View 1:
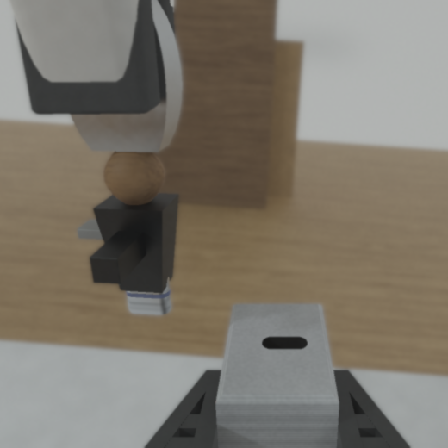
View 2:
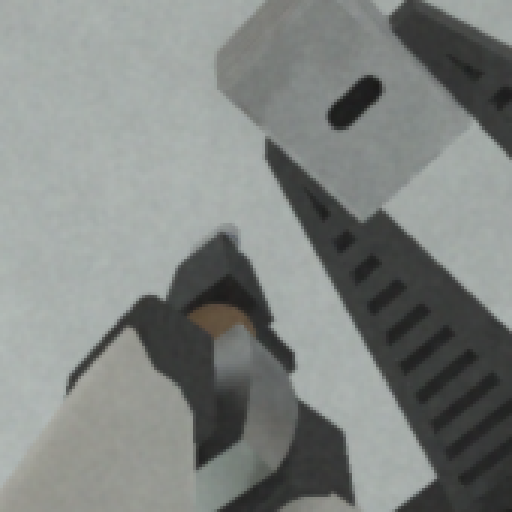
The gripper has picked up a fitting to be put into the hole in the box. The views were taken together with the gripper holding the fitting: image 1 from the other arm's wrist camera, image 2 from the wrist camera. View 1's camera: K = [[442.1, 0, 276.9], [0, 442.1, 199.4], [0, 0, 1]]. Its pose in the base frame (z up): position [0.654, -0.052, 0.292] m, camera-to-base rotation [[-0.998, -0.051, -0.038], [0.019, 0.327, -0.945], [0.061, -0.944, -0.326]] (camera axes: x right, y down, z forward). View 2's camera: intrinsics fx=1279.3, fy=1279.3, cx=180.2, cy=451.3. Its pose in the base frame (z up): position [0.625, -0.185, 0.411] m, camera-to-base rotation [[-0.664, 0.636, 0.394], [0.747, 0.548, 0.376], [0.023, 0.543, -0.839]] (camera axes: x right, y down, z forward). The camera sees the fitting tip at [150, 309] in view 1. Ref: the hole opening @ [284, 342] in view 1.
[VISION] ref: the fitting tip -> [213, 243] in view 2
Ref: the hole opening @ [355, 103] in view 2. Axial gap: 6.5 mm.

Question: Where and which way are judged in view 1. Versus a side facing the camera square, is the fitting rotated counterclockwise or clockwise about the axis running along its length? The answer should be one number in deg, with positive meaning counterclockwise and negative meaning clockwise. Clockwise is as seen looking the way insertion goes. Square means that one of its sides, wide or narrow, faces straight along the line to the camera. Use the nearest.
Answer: -25

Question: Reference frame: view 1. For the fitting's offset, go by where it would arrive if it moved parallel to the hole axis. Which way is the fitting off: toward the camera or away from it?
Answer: Away from the camera, 6.0 mm.

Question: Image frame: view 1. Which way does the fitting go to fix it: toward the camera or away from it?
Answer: Toward the camera, 6.0 mm.

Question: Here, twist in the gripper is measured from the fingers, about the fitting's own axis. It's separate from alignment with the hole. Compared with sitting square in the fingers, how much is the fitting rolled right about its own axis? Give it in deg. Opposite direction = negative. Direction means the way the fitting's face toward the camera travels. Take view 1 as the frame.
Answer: -10

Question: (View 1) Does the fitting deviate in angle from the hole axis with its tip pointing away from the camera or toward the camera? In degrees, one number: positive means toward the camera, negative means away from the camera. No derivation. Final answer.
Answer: 0

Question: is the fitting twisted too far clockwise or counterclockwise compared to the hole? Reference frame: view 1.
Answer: clockwise
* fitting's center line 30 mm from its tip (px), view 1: [133, 163]
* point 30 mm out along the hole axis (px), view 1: [285, 201]
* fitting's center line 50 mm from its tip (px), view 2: [216, 447]
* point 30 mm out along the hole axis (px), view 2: [379, 193]
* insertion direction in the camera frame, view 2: [0.01, -0.58, 0.81]
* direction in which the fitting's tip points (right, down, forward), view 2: [0.01, -0.59, 0.81]
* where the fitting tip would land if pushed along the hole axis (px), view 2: [213, 223]
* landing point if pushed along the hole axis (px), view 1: [153, 337]

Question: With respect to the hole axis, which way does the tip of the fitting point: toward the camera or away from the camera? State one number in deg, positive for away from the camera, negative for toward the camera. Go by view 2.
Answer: 0
